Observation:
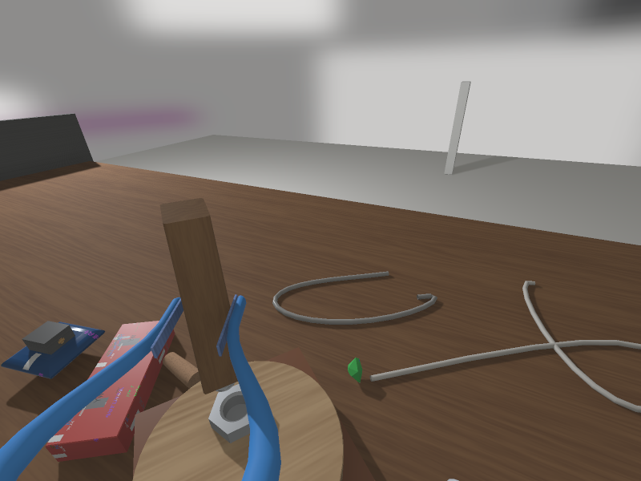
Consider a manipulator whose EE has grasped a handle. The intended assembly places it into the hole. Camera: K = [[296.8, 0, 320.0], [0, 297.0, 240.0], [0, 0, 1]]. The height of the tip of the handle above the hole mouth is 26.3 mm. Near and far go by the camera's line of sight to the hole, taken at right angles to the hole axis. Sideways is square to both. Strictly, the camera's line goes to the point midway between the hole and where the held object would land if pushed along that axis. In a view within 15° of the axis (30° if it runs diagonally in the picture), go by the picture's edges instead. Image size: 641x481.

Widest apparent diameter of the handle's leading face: 27 px
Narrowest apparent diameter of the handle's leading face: 21 px
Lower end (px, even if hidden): (223, 379)
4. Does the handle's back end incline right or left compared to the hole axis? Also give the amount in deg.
Right, 1 degree
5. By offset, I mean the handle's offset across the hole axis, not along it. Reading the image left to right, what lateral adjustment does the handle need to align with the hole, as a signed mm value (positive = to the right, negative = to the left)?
+3.0 mm
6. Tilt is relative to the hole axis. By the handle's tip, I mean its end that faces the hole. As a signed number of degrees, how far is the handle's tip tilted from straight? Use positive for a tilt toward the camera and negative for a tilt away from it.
-7°
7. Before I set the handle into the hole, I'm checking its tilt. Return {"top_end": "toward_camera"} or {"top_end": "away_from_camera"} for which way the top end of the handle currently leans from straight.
{"top_end": "toward_camera"}
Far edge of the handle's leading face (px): (221, 369)
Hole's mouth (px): (236, 405)
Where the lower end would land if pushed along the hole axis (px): (230, 406)
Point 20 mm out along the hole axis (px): (231, 386)
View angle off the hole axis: 35 degrees
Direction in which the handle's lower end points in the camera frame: [-0.06, 0.82, 0.57]
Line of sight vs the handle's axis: 33 degrees
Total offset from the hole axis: 0.34 cm
